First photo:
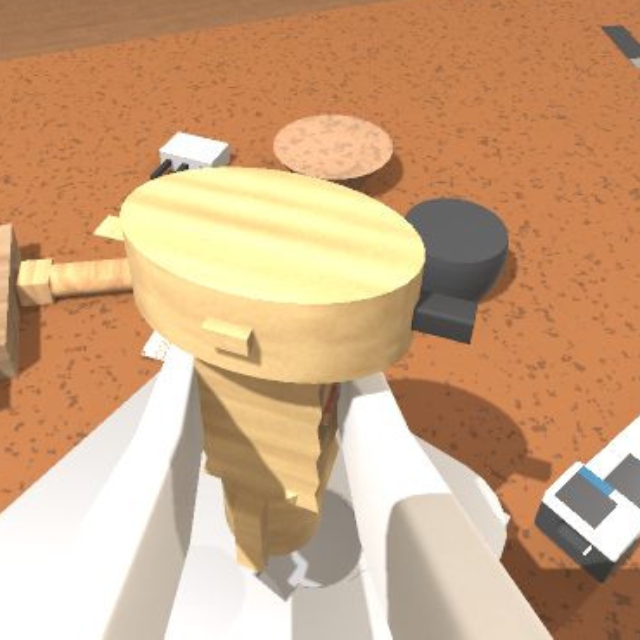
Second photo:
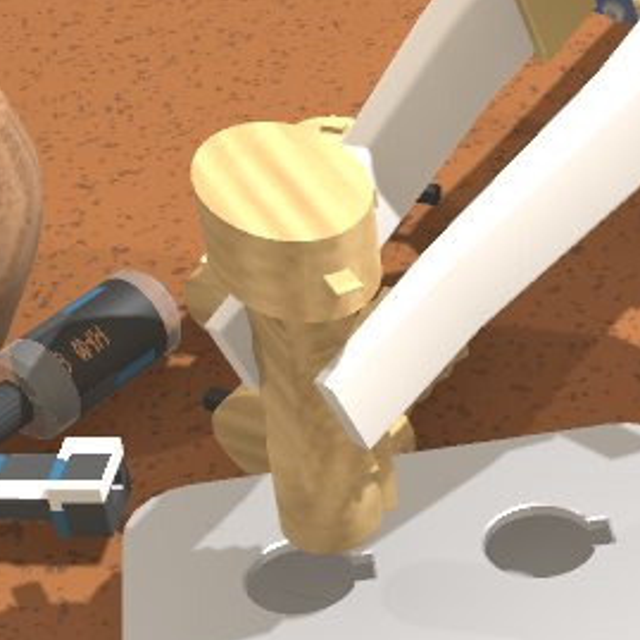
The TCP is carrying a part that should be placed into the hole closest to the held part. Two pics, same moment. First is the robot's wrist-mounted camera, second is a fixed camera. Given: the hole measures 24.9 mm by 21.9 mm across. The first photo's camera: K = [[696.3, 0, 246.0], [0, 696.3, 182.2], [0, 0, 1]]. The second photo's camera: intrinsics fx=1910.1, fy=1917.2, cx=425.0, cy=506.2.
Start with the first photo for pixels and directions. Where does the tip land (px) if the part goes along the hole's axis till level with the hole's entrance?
(274,547)
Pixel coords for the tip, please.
(273,509)
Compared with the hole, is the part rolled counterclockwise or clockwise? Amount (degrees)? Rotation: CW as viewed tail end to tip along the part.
counterclockwise, 18°
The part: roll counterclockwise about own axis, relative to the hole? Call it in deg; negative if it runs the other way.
18
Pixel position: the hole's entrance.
(310,532)
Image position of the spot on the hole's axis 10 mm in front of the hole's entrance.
(311,506)
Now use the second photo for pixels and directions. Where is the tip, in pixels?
(331,522)
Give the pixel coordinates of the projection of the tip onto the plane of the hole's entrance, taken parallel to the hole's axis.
(340,582)
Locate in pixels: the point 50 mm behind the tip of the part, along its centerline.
(297,294)
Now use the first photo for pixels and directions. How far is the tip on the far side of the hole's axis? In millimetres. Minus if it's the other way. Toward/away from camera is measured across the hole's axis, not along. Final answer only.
-3.5
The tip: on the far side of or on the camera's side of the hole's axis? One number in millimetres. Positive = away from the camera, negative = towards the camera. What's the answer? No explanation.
-3.5
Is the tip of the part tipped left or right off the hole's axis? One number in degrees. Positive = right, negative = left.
0
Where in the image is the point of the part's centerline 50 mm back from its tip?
(268,337)
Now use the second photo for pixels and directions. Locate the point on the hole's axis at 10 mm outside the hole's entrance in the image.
(294,534)
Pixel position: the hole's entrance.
(301,574)
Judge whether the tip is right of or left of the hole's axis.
right
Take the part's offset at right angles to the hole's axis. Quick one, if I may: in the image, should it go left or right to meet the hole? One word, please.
left
